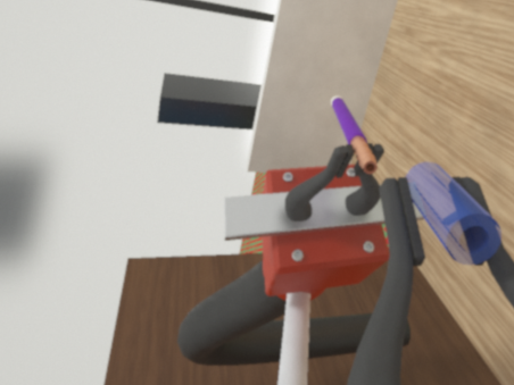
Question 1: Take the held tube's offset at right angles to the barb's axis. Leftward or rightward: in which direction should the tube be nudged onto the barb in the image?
Leftward
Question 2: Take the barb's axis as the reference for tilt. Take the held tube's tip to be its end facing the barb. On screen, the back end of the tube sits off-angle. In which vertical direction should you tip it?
Up
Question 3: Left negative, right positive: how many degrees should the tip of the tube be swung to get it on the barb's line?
3°
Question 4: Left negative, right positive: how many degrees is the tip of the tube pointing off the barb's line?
-3°
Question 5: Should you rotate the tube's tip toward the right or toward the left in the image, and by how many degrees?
Toward the right, 3°
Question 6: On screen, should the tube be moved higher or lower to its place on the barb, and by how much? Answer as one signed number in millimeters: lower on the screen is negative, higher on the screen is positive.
-4.1 mm
